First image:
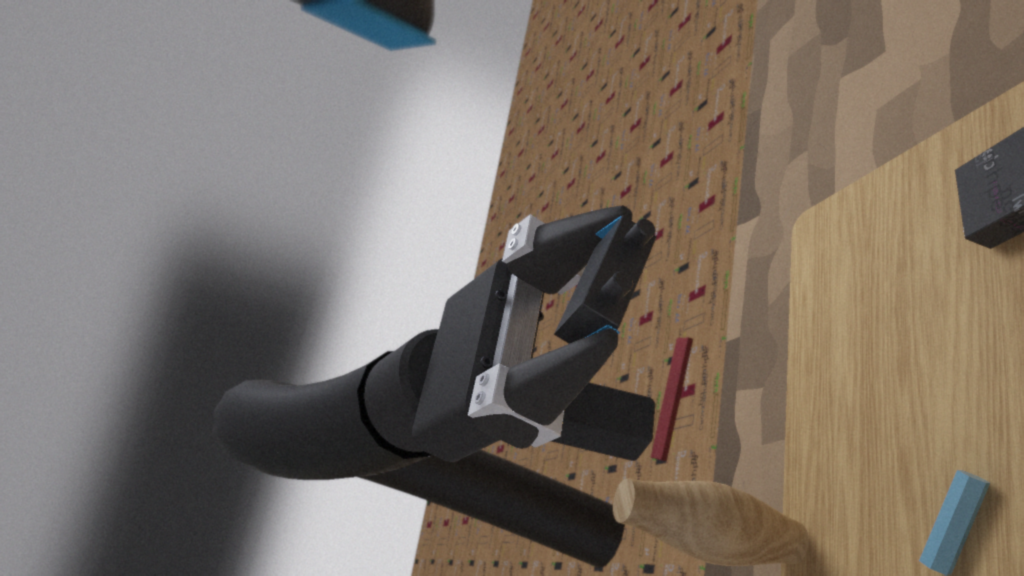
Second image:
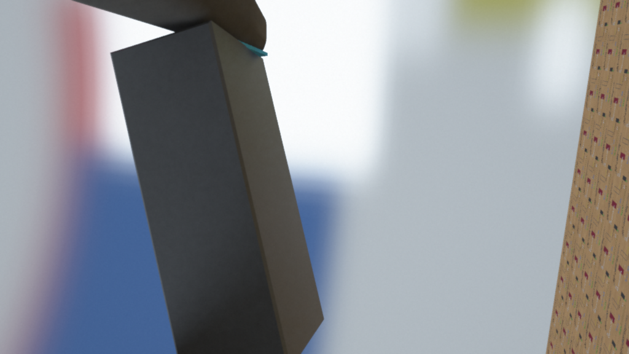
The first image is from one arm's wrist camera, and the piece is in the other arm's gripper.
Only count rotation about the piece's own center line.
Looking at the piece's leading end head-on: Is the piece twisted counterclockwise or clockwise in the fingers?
clockwise

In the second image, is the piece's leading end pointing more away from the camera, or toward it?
away

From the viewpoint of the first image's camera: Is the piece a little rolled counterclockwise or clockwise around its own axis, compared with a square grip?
clockwise

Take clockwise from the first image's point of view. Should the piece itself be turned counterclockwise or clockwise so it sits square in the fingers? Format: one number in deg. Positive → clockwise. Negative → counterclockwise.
-13.5
